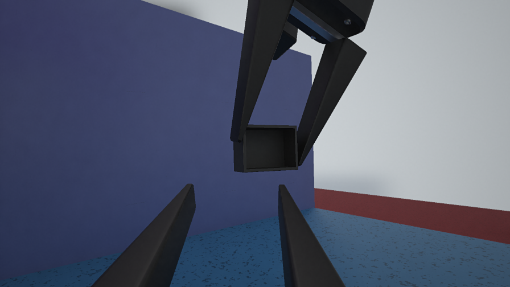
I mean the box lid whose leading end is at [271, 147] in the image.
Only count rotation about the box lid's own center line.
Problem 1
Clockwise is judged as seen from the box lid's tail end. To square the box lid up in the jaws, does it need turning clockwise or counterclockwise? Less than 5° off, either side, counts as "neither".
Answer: Counterclockwise
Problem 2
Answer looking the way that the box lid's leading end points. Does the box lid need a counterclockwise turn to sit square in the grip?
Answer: Yes
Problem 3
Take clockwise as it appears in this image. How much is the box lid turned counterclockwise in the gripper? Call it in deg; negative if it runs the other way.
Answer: 20
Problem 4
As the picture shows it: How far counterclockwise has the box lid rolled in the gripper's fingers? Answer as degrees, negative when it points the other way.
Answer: 20
